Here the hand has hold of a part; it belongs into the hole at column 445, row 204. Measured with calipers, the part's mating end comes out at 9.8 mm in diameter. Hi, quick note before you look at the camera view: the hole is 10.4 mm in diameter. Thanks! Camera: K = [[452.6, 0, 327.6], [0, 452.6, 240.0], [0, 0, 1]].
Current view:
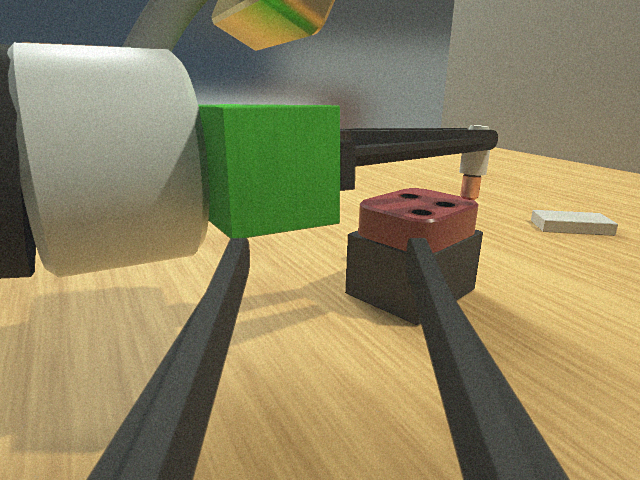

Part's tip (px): [468, 198]
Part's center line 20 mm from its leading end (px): [474, 162]
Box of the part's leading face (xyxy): [462, 197, 475, 200]
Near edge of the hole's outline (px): [444, 206]
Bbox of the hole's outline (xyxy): [435, 201, 455, 207]
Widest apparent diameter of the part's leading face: 13 px
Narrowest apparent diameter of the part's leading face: 2 px
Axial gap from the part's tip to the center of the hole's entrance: 2.7 mm
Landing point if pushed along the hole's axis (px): [468, 203]
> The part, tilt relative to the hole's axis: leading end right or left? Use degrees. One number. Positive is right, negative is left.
-0.6
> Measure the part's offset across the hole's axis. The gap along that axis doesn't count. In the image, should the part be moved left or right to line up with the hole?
Left
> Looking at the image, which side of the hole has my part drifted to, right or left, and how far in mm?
Right, 11.9 mm
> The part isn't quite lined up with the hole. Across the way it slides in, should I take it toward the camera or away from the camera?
toward
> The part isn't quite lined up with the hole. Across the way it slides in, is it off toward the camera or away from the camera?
away
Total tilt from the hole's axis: 3.6°
